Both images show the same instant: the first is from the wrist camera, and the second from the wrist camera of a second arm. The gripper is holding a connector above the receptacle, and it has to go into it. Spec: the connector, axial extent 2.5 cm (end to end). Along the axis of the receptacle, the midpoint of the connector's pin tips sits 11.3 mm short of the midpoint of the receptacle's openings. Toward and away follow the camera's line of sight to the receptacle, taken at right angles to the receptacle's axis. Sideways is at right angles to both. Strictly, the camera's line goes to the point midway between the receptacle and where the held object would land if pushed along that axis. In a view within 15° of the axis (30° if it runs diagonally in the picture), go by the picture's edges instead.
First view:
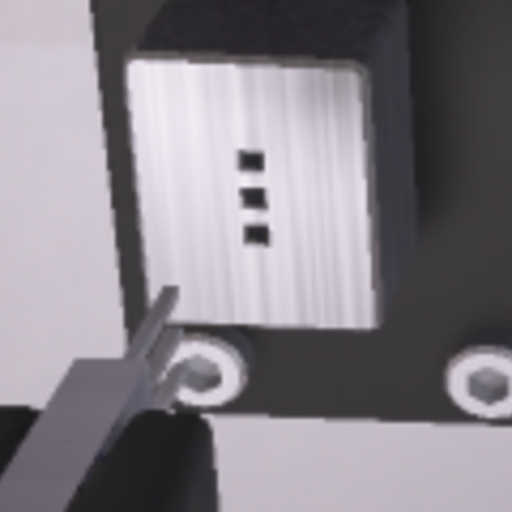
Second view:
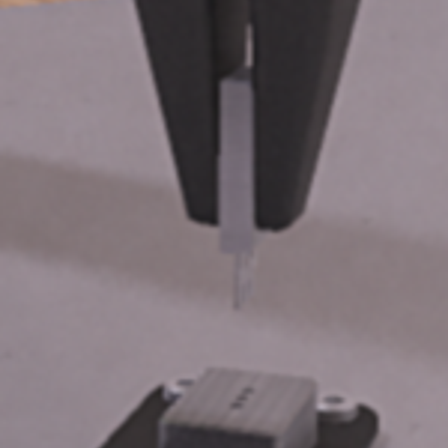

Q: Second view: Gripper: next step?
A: It's lined up and straight, so guide it straight in.

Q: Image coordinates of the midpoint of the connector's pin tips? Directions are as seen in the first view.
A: (175, 332)

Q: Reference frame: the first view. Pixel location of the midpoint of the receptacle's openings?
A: (253, 198)

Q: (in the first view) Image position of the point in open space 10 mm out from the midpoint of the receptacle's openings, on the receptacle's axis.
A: (185, 318)

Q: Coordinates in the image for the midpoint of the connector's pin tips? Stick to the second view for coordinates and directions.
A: (243, 301)

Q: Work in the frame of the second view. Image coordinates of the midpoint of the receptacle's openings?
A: (241, 397)

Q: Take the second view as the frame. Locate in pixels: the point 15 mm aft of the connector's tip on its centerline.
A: (246, 168)

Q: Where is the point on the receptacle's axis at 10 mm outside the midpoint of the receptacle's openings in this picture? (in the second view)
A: (244, 312)

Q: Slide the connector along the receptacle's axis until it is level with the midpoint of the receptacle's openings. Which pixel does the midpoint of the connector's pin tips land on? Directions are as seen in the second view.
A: (241, 398)

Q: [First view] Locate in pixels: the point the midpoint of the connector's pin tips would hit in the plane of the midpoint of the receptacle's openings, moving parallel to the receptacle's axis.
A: (253, 195)
